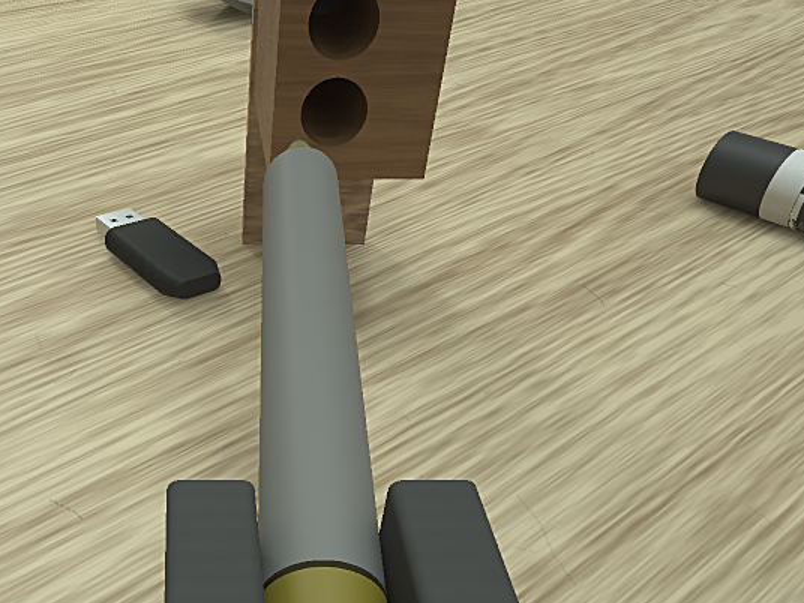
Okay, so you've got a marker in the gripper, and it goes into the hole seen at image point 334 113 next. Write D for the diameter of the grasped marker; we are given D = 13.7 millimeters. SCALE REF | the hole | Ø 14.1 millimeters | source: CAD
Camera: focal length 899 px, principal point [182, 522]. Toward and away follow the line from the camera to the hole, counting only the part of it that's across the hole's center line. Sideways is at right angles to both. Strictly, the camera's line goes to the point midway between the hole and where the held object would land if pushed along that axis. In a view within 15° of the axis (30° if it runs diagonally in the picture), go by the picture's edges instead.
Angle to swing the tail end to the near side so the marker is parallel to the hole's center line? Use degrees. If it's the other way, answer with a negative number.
1
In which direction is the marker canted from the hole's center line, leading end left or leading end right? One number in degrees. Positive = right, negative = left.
5
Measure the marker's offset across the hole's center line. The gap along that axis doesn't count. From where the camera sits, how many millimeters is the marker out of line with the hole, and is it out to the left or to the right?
8.4 mm, to the left
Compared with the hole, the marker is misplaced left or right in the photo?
Left
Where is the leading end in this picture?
[298, 140]
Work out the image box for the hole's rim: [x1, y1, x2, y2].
[300, 77, 367, 146]
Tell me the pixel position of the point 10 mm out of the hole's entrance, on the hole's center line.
[340, 129]
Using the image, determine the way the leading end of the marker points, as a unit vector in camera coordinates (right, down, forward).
[0.07, -0.71, 0.70]
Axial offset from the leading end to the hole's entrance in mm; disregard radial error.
13.7 mm
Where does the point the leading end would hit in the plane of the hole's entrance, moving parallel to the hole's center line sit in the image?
[292, 117]
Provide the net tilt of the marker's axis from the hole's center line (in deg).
5
